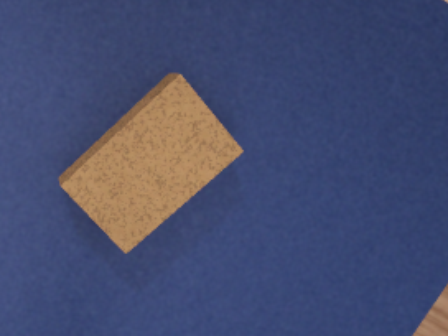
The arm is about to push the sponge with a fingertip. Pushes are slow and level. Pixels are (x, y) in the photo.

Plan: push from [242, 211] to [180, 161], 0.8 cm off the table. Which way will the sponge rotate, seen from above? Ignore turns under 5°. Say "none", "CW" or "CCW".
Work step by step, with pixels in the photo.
In the photo, it goes mostly left.
The center of mass is at [147, 165].
The push's line passes above the center of mass.
Pushing left, above the center of mass, turns it counterclockwise.
Answer: CCW
